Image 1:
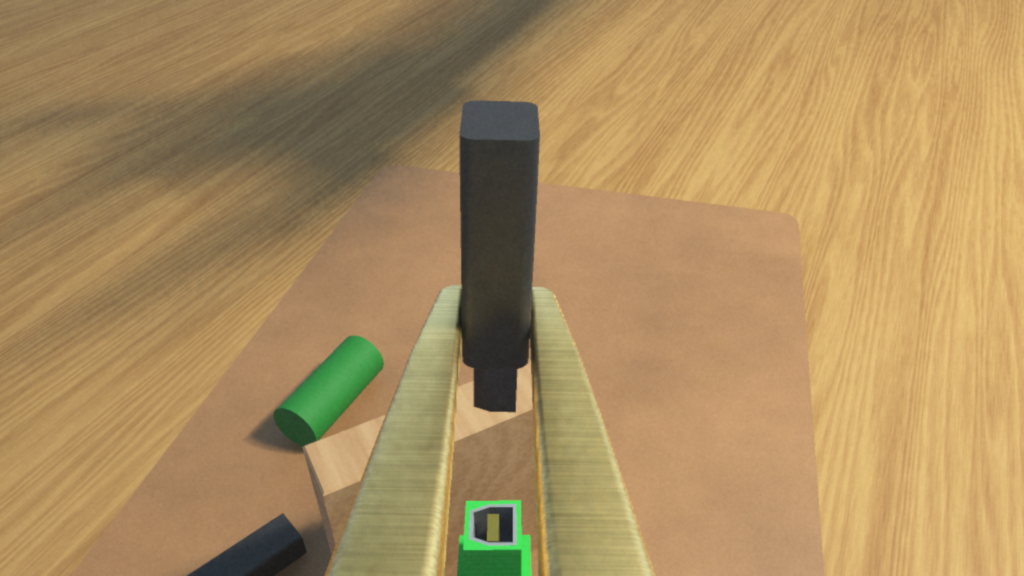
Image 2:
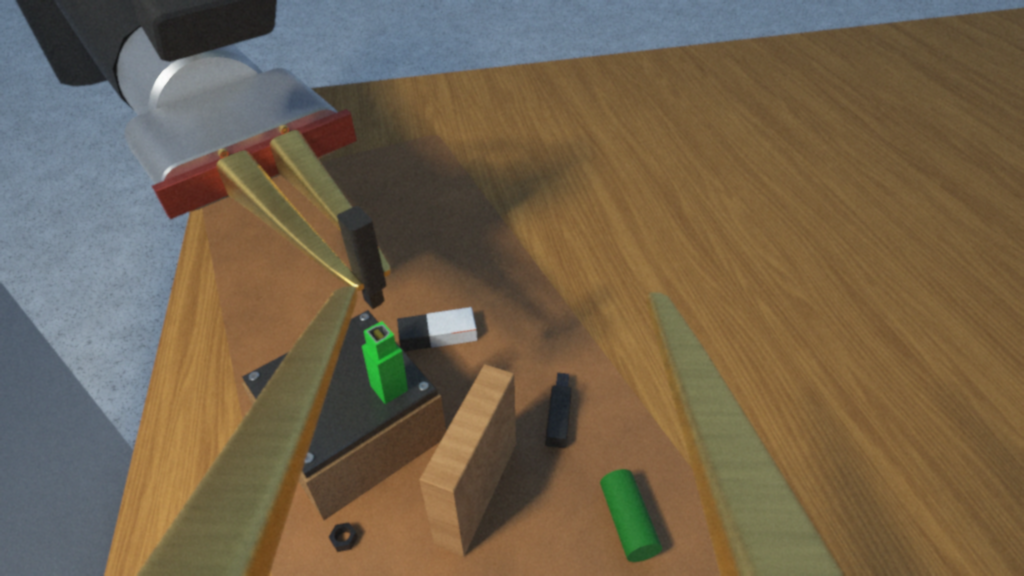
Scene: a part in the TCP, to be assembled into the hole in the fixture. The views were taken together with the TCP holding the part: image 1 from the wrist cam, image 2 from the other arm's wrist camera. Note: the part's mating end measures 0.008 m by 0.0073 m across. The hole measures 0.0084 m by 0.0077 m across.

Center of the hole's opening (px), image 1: (492, 524)
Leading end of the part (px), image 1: (494, 396)
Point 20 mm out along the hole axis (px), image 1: (490, 450)
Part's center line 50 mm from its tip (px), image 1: (499, 131)
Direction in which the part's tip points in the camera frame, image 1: [-0.03, 0.81, 0.58]
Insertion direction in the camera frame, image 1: [0.01, 0.83, 0.56]
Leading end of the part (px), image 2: (375, 301)
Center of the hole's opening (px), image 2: (378, 332)
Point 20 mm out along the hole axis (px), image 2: (374, 307)
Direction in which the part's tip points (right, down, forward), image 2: [0.00, 0.67, 0.74]
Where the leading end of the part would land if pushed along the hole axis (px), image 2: (382, 338)
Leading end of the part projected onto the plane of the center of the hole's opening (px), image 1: (497, 506)

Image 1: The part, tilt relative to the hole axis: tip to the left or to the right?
Left

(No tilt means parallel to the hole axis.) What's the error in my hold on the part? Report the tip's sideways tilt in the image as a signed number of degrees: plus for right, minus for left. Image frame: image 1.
-2°

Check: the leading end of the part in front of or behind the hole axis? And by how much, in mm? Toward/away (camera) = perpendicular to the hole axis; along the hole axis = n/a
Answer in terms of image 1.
Behind, 4.3 mm

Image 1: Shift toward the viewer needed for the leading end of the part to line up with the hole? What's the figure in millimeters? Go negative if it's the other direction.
4.3

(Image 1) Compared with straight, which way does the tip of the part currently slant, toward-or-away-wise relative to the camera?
Away from the camera
